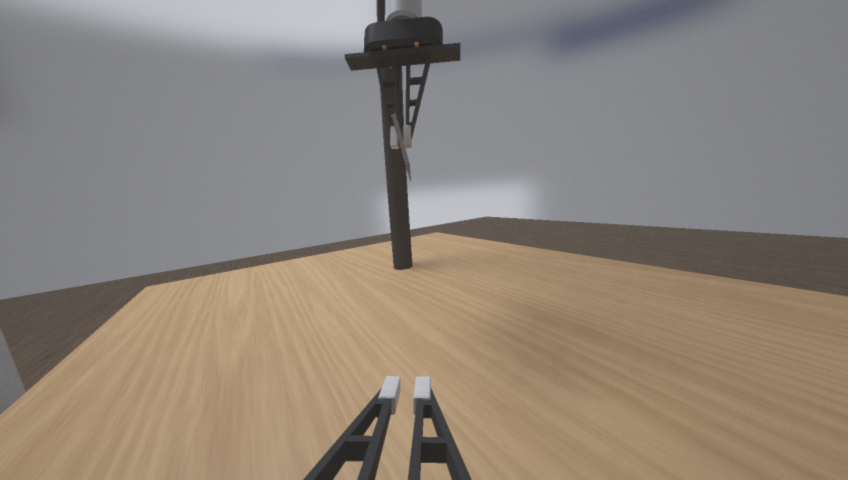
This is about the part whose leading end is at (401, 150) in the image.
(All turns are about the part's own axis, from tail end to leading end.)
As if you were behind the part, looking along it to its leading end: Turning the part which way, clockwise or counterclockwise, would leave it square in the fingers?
Counterclockwise

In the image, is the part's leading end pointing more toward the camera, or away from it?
Toward

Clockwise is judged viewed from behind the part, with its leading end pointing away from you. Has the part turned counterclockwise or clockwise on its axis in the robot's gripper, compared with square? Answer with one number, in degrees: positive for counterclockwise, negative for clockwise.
-10.9

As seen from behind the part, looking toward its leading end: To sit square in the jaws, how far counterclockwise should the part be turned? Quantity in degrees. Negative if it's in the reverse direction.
10.9

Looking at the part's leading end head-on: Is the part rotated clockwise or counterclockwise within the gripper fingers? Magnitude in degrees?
Counterclockwise, 10.9 degrees
